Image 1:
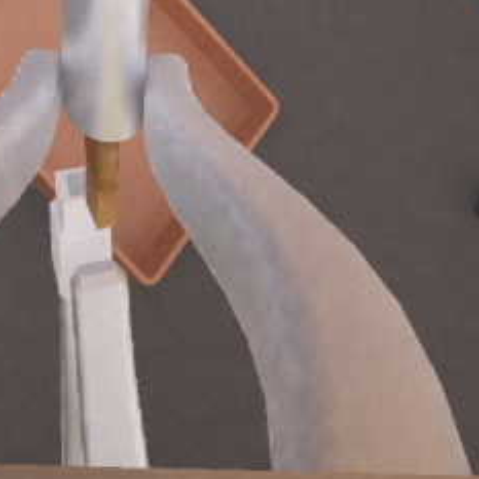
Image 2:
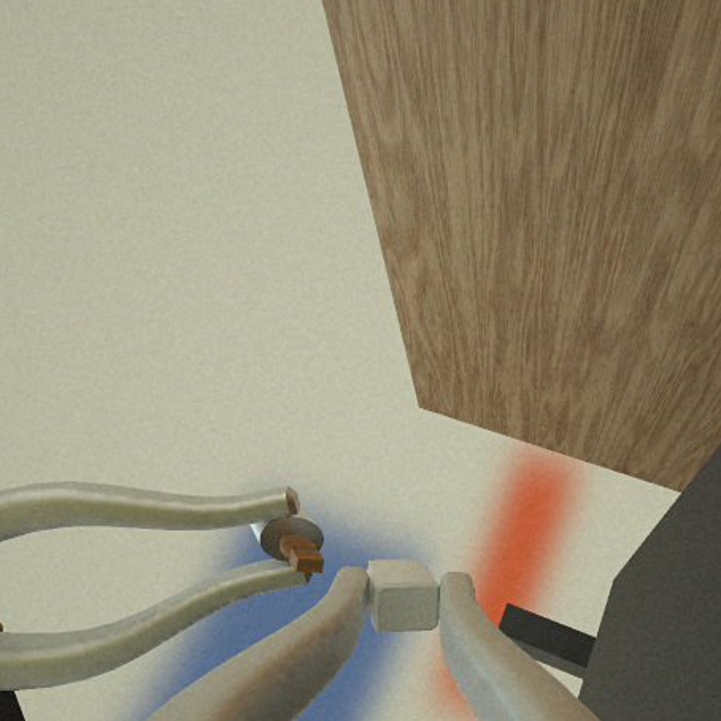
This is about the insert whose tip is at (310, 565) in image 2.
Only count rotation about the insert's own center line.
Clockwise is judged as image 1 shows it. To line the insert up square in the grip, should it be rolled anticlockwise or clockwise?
Clockwise
